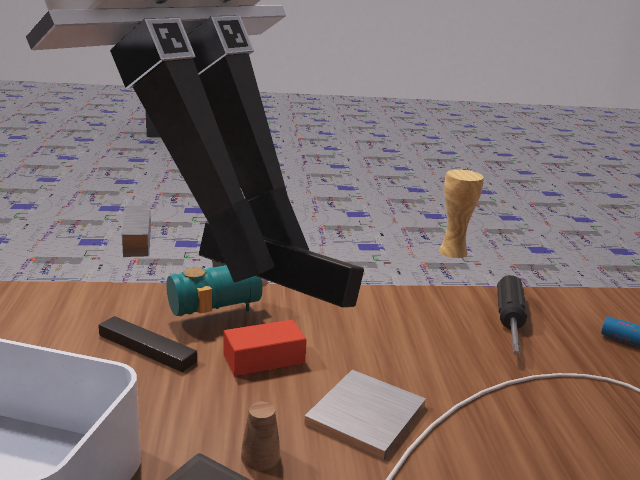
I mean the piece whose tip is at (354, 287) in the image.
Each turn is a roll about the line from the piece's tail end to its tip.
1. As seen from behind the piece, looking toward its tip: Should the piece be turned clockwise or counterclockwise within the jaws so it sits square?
Clockwise
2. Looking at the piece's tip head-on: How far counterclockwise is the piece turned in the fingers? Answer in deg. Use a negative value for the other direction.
-20
